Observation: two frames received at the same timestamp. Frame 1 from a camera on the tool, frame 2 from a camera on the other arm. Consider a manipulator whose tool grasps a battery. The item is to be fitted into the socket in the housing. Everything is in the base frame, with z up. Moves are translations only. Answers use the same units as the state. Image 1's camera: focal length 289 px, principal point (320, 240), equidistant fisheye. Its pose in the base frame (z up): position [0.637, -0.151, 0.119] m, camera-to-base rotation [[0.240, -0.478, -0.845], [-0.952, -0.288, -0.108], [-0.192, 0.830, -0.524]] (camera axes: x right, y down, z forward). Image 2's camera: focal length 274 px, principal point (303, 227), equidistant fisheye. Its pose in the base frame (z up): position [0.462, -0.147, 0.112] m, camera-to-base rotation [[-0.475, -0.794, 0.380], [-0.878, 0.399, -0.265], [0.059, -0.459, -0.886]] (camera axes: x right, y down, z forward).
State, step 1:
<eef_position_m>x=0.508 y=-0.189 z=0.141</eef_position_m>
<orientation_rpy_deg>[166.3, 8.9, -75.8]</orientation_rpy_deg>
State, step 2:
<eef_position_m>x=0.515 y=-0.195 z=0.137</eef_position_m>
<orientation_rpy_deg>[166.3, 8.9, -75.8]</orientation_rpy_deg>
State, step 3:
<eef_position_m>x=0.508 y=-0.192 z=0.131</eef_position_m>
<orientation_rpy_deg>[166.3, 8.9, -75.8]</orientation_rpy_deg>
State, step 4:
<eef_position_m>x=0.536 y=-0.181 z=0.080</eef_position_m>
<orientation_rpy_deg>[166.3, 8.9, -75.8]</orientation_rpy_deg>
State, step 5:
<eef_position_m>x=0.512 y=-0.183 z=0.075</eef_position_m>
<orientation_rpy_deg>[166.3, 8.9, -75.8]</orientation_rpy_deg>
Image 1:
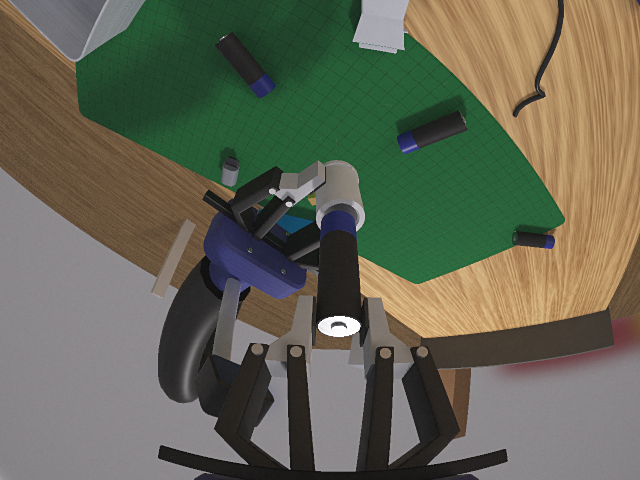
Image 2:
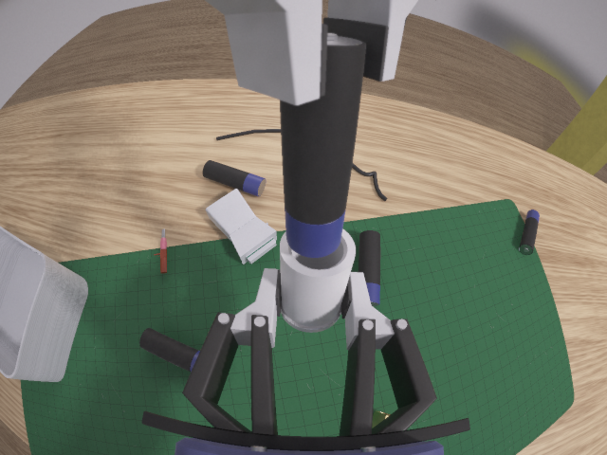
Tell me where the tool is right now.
x=0.512 y=-0.183 z=0.075
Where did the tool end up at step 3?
x=0.508 y=-0.192 z=0.131
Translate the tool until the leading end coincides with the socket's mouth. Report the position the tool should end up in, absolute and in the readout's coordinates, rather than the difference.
x=0.510 y=-0.184 z=0.069
